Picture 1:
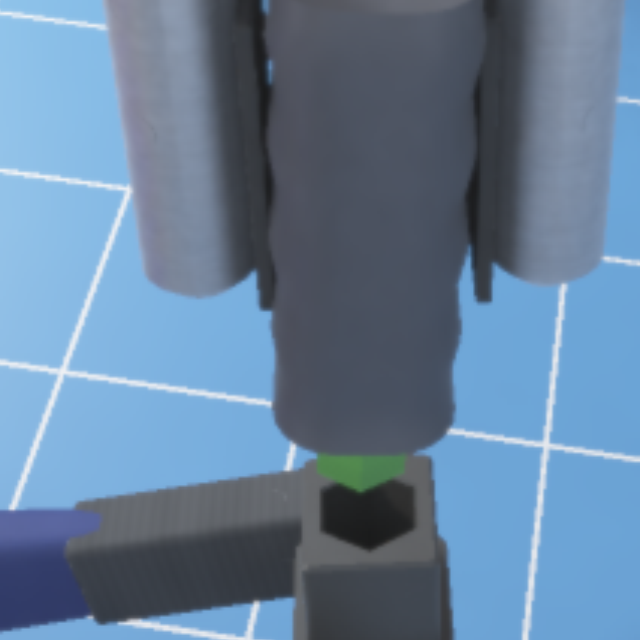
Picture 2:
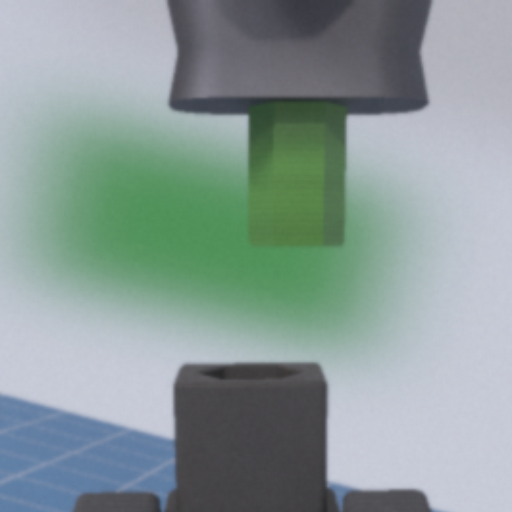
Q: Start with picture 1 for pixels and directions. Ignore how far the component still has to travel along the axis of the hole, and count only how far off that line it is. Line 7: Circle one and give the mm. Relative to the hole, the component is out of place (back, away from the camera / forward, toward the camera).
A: Forward, toward the camera, 4.2 mm
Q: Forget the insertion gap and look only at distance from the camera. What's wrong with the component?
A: Too close to the camera.
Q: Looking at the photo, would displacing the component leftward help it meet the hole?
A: No
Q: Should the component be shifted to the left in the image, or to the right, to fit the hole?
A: It should be shifted to the right.
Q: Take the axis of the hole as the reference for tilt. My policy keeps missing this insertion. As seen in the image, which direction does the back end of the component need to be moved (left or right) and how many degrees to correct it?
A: Left, 2.9 degrees
